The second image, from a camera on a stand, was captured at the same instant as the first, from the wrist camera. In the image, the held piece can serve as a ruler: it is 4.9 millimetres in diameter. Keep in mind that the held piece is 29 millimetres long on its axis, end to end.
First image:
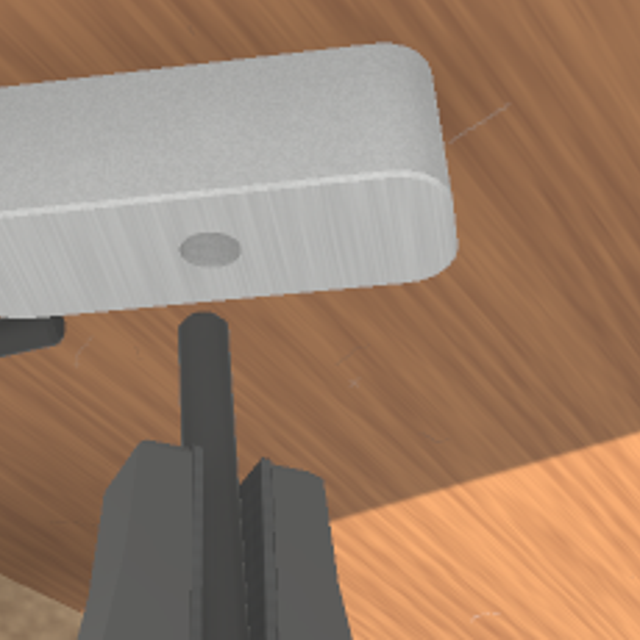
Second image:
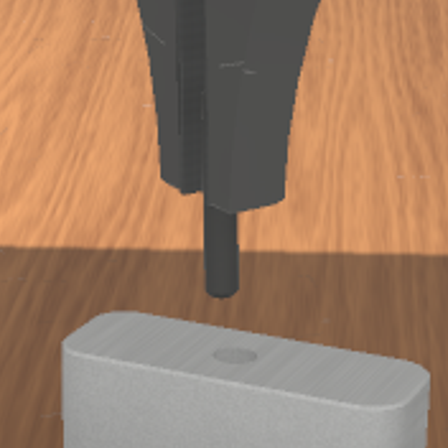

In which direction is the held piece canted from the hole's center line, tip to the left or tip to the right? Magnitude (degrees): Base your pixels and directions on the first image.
left, 3.5°
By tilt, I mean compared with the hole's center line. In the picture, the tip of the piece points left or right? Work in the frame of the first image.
left
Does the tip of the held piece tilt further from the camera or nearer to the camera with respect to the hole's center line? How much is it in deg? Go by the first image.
nearer, 1.8°
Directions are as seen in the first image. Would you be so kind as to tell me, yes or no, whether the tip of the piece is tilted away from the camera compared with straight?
No
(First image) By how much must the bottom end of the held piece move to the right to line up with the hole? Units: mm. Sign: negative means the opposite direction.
0.7
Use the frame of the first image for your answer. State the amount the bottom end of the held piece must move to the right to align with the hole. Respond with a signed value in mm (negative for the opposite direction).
0.7
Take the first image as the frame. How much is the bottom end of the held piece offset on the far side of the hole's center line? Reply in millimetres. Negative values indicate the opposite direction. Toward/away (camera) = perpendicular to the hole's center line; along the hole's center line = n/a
-4.7
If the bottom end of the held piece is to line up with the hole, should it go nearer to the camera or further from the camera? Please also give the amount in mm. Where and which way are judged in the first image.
further, 4.7 mm
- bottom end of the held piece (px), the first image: [202, 320]
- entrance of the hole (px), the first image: [210, 250]
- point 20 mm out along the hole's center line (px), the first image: [208, 440]
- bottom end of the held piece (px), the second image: [221, 295]
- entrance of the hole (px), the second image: [235, 355]
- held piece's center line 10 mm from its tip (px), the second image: [220, 225]
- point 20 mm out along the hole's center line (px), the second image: [238, 222]
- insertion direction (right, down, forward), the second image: [-0.02, 0.88, 0.47]
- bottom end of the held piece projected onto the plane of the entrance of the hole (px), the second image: [220, 366]
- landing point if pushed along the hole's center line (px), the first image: [204, 223]
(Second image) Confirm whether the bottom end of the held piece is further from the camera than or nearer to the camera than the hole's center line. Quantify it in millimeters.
nearer, 4.3 mm
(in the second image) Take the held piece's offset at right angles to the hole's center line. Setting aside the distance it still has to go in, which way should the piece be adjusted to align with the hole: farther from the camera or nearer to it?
Farther
